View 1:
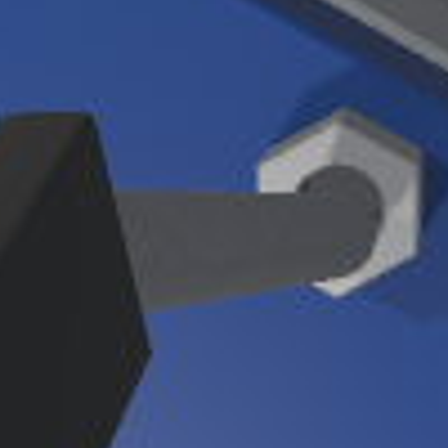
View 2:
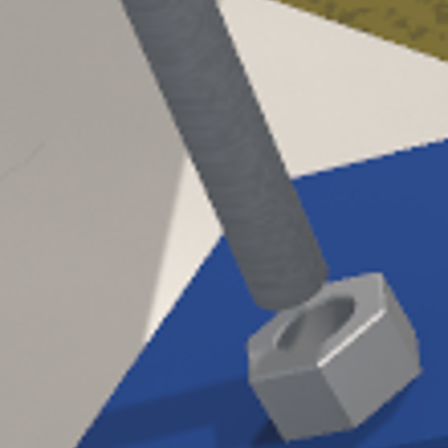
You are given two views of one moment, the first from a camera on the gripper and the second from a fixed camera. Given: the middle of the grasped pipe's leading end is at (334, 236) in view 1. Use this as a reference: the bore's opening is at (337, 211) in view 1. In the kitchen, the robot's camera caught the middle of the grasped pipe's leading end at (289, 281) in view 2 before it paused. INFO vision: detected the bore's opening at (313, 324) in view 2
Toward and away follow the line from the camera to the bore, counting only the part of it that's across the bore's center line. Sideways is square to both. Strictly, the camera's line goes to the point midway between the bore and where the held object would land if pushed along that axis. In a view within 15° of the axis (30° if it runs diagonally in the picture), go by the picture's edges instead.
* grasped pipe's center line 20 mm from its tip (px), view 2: (231, 146)
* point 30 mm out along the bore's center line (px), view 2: (183, 103)
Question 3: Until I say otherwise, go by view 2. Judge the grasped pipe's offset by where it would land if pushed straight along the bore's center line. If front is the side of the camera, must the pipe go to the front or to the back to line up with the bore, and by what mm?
To the front, 1.4 mm.
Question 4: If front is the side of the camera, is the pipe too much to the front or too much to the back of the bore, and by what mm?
Too much to the back, 1.4 mm.
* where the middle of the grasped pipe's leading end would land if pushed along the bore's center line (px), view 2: (312, 319)
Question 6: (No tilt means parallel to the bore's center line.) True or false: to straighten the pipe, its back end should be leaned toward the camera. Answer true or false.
false
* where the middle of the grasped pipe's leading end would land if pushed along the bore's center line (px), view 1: (339, 223)
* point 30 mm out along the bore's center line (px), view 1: (305, 291)
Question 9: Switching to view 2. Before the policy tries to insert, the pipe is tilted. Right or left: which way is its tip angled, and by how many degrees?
Left, 6 degrees
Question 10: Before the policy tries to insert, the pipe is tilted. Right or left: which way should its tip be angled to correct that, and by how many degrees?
Right, 6 degrees
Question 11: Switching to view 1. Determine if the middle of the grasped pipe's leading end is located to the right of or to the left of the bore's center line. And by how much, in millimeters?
0.6 mm right
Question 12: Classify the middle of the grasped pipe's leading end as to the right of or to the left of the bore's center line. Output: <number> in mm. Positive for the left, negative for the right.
-0.6
